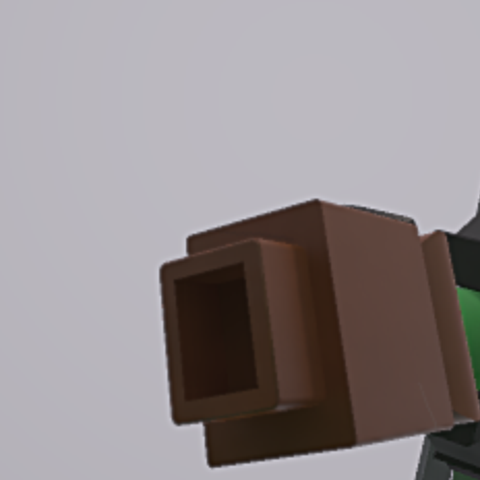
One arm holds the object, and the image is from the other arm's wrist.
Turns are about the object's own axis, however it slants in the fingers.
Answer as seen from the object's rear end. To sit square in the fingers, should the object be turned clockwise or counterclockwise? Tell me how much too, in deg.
Counterclockwise, 26.1 deg
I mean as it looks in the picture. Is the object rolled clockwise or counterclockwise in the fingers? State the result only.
Counterclockwise
